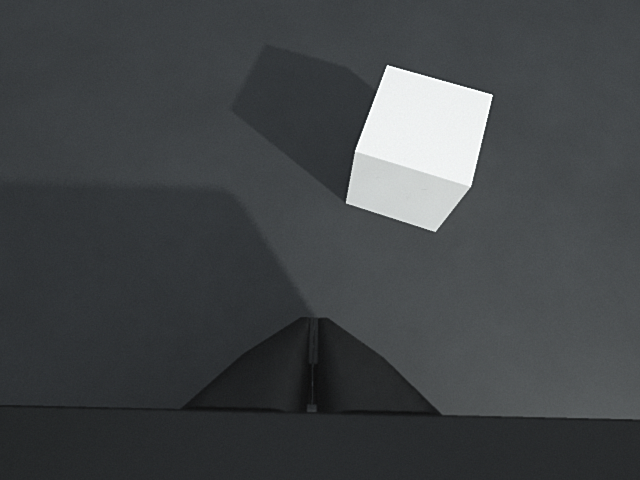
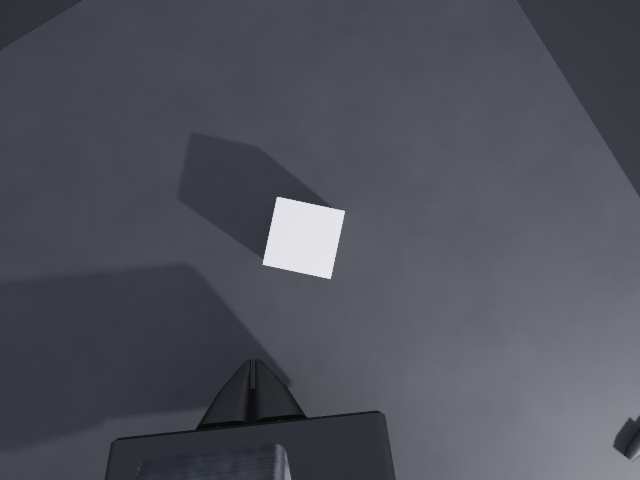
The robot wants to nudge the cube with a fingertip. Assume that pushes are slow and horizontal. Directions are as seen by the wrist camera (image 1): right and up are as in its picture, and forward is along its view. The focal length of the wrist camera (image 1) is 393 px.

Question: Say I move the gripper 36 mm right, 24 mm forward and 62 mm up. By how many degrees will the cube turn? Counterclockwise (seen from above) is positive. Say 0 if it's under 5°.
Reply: 0

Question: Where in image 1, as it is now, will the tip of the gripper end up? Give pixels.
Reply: [405, 165]

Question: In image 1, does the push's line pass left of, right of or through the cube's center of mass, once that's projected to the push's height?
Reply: Through it
